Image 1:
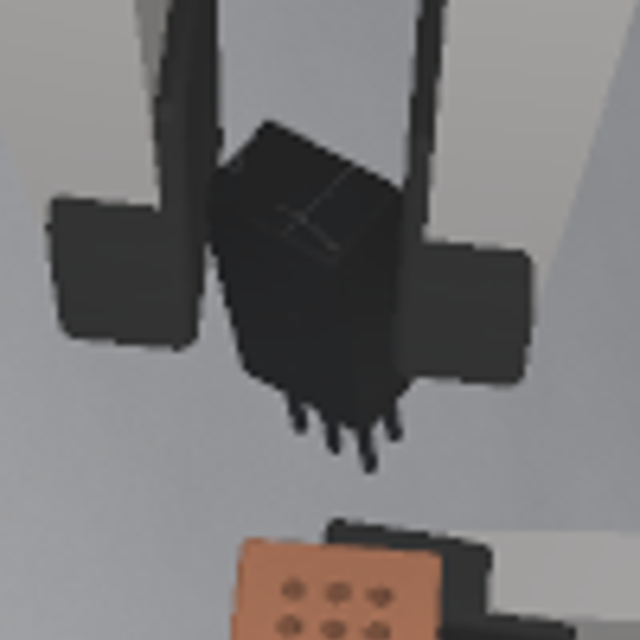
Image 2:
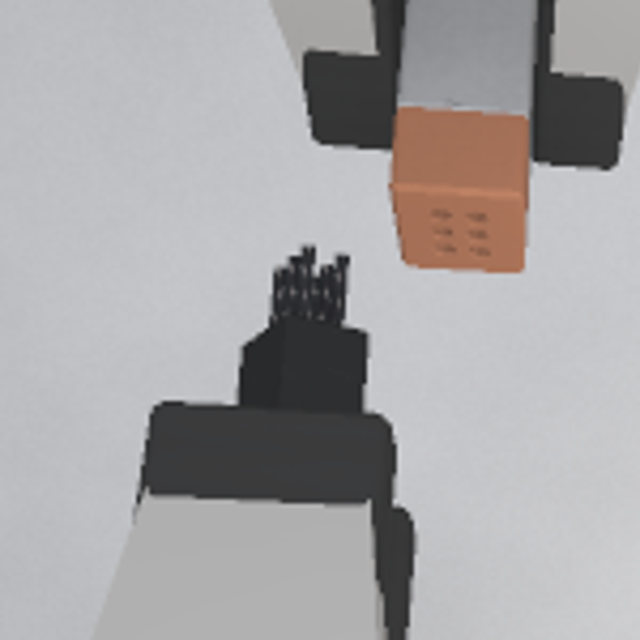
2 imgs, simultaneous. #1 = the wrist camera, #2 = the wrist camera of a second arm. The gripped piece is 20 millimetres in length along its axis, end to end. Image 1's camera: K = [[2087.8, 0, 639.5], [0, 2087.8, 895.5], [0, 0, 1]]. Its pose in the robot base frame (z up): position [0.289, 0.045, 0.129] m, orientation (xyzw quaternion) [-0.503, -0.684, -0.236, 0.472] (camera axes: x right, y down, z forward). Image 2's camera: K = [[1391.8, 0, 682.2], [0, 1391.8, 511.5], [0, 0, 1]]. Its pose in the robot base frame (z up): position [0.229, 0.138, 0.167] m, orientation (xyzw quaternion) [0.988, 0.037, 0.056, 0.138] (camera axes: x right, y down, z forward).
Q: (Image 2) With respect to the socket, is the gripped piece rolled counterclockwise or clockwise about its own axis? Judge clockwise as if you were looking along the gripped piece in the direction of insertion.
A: clockwise
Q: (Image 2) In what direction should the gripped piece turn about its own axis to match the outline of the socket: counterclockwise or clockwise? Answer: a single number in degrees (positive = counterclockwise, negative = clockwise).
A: 32
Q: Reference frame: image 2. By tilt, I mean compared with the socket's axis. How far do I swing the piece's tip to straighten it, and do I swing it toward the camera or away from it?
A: 6°, away from the camera
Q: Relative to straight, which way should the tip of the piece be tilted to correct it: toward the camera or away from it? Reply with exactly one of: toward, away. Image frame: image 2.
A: away
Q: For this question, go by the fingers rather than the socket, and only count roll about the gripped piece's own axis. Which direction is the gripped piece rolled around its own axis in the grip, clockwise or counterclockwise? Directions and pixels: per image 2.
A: clockwise
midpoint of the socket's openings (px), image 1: [335, 609]
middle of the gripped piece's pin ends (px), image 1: [347, 431]
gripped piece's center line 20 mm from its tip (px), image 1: [300, 193]
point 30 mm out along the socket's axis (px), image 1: [321, 266]
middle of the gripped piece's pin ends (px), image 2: [311, 262]
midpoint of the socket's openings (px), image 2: [459, 234]
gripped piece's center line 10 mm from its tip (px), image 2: [300, 394]
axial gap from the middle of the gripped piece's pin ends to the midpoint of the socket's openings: 3 mm
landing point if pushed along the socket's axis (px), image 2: [315, 225]
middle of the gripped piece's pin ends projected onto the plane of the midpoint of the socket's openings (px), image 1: [348, 461]
